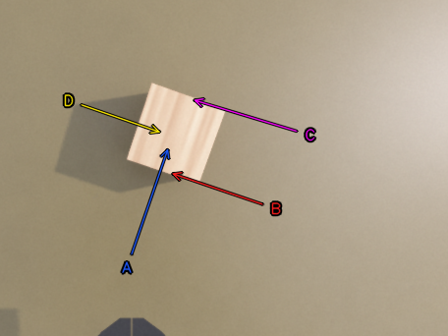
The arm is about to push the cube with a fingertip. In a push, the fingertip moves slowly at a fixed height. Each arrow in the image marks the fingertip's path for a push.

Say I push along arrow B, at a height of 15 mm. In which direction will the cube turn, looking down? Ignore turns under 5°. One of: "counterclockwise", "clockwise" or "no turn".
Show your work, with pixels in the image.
The push goes from (262, 204) to (173, 173).
In the image, it goes mostly left.
The center of mass is at (172, 135).
The push's line passes below the center of mass.
Pushing left, below the center of mass, turns it clockwise.
Answer: clockwise
